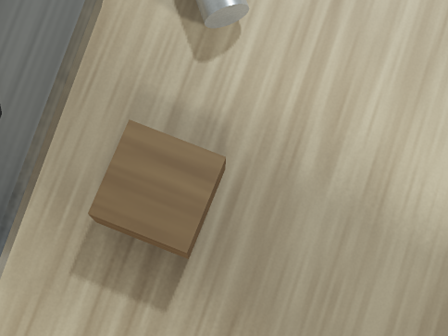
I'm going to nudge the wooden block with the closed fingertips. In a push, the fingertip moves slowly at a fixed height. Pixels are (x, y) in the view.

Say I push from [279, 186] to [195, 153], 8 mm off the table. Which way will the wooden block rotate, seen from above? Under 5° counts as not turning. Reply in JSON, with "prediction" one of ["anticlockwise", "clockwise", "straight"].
{"prediction": "anticlockwise"}
